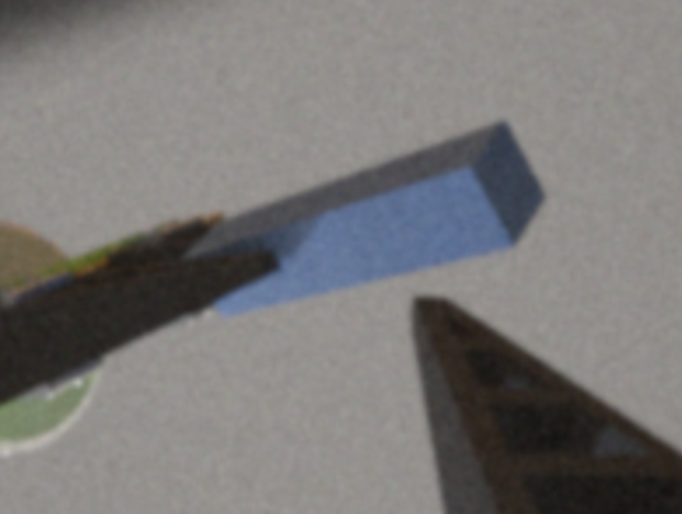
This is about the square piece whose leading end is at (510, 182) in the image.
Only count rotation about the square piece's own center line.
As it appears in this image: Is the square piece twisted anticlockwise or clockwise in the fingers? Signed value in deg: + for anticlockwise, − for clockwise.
16
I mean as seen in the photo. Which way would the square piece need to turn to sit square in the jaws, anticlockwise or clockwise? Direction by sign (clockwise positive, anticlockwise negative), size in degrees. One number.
16
